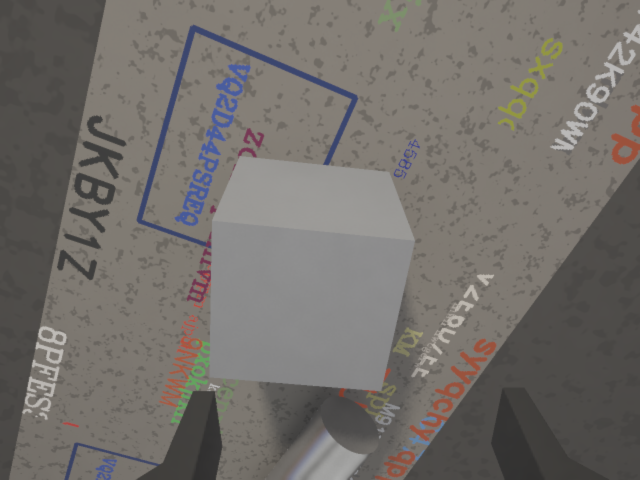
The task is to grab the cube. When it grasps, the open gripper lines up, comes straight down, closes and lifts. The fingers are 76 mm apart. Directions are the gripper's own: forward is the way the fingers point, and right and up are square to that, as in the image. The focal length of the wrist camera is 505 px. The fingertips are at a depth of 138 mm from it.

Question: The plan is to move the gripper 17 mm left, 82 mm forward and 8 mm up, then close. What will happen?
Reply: It's held firmly, and lifts cleanly.

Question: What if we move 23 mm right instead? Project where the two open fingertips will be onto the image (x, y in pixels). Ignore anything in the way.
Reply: (303, 419) and (580, 415)

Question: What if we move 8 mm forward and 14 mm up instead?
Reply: (218, 360) and (494, 357)

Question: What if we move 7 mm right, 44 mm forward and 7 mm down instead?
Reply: (260, 338) and (473, 335)
